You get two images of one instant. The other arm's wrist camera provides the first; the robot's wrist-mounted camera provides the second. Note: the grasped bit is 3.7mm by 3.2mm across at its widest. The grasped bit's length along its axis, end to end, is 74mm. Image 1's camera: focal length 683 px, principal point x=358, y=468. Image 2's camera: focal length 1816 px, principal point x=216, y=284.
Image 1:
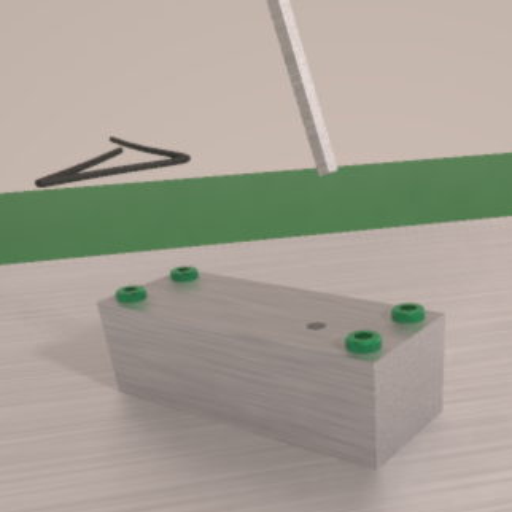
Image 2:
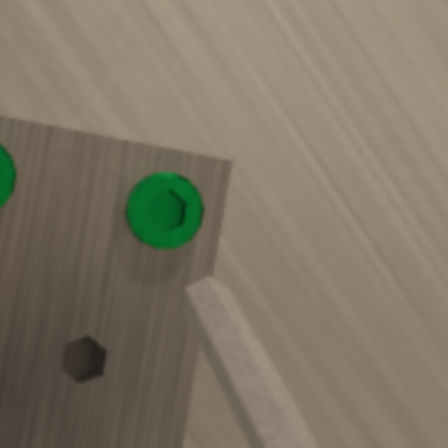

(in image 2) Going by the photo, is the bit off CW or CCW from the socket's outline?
It's off 11° CCW.
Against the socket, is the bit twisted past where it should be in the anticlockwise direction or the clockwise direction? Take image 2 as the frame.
anticlockwise
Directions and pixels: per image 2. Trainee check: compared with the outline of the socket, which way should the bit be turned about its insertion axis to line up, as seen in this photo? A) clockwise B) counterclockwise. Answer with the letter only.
A
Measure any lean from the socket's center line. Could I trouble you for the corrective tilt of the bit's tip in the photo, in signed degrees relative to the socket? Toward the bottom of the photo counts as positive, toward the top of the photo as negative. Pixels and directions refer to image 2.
+17°
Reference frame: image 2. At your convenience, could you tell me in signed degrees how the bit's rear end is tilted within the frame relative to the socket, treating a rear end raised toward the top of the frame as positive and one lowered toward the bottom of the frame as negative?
-17°
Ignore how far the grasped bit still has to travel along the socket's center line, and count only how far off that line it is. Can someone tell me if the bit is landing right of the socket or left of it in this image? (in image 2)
It's landing right of it.
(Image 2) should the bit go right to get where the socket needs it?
no
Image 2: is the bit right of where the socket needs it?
yes
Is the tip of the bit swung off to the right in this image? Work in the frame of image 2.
Yes.
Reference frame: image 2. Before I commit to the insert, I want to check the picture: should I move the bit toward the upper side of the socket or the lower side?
Move it toward the lower side in the picture.
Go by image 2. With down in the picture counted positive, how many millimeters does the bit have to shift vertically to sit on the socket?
6.6 mm
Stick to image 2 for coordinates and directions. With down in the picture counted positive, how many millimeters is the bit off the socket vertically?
-6.6 mm
